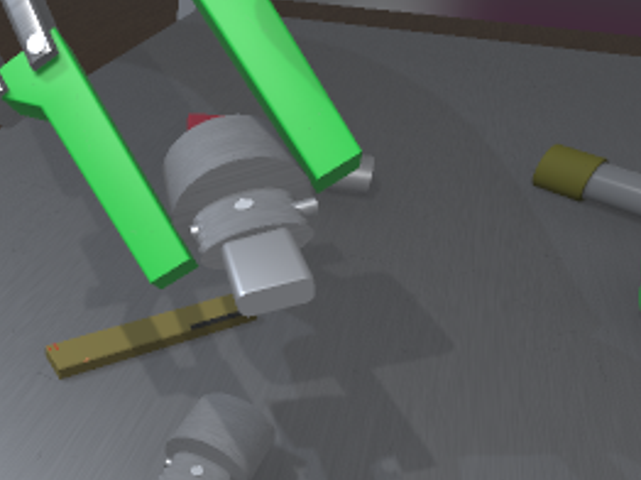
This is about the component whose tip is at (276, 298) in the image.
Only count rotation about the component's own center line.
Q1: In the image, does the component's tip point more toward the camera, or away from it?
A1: toward

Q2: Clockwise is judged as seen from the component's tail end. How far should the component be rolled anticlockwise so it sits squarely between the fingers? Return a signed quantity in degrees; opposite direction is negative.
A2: -17
